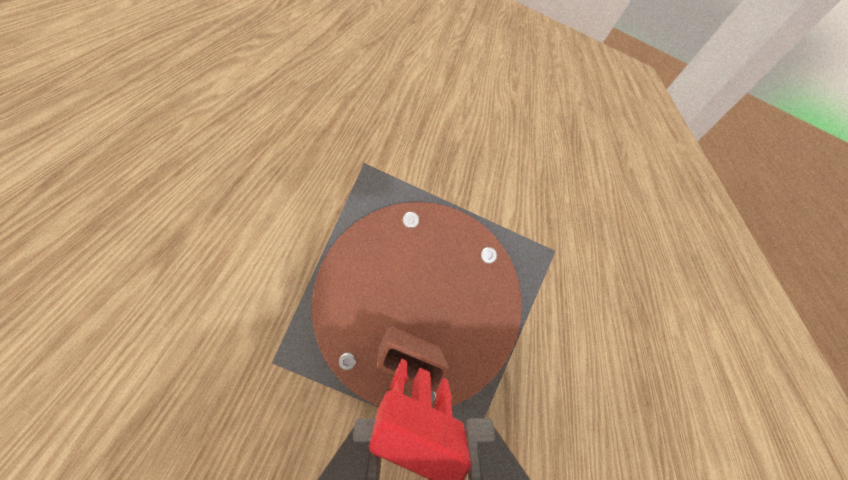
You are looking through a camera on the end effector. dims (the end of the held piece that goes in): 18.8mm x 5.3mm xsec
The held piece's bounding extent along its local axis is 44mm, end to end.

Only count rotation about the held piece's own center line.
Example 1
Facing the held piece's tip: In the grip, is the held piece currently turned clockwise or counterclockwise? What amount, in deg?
26 degrees counterclockwise
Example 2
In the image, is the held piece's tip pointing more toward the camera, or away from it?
away
